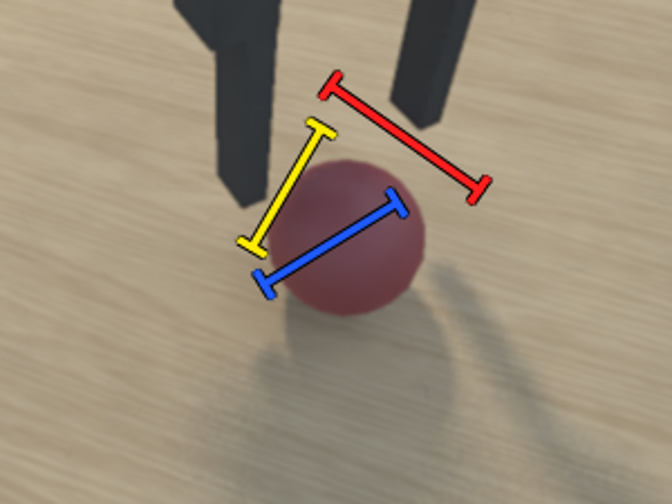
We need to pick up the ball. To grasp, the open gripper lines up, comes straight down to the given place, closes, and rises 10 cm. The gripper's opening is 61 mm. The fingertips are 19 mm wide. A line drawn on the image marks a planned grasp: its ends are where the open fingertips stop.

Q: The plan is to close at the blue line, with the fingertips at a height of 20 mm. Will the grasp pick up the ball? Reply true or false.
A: true
